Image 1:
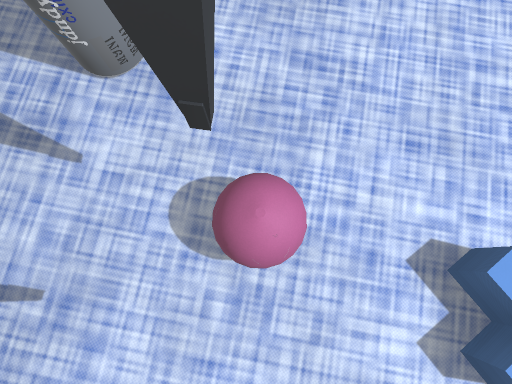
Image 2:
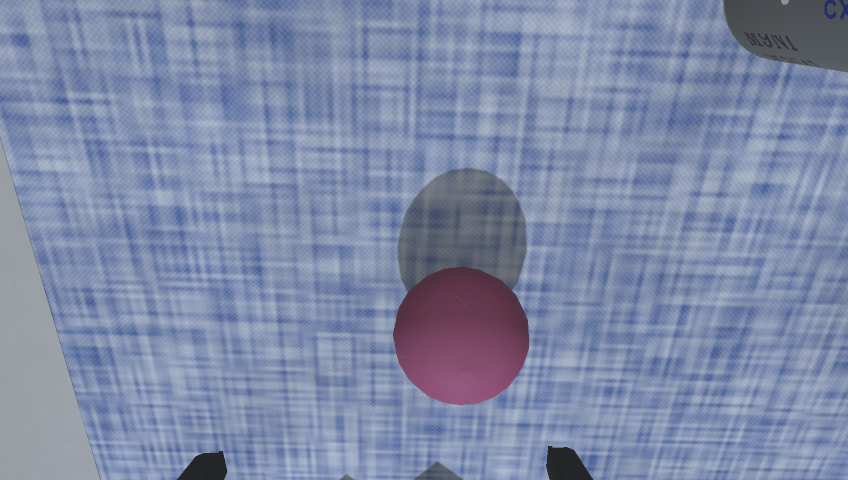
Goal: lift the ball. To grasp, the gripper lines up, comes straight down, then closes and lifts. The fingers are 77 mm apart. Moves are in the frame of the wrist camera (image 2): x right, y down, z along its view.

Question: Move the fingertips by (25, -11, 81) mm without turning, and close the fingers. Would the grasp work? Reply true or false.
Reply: true

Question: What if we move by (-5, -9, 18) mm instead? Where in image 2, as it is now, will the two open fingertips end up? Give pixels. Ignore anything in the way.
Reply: (233, 401) and (514, 396)

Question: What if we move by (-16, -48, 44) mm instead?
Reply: (226, 255) and (464, 251)

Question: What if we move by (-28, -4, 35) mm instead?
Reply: (177, 399) and (429, 395)

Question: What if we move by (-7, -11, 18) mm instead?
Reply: (224, 394) and (505, 389)

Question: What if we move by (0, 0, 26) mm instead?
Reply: (258, 423) and (526, 419)

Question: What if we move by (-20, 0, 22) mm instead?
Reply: (182, 428) and (455, 423)
